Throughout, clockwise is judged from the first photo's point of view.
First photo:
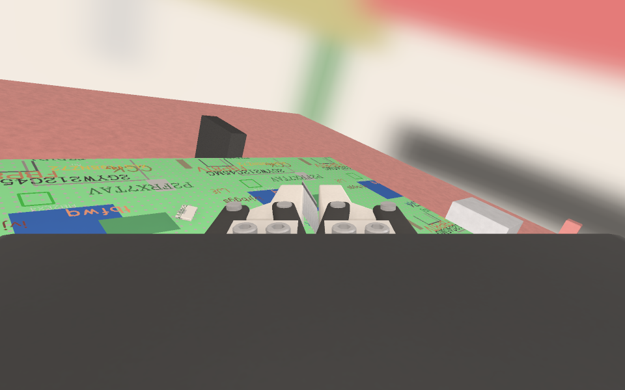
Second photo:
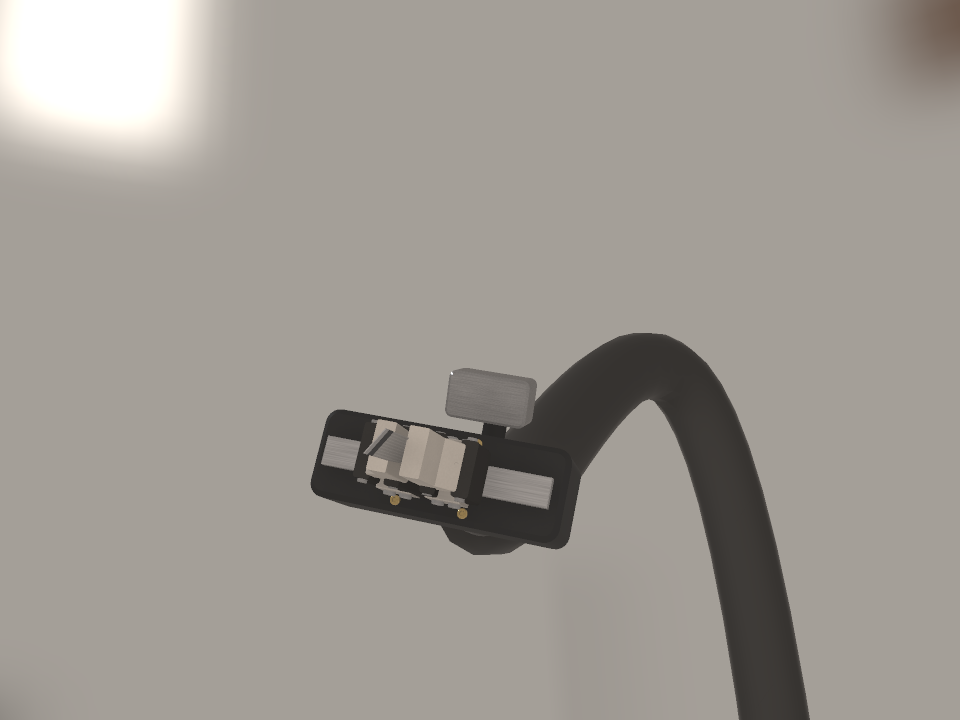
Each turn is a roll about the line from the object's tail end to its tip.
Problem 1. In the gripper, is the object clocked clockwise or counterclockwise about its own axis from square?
Counterclockwise
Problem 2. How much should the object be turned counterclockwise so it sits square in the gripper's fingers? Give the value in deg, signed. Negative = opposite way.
-31
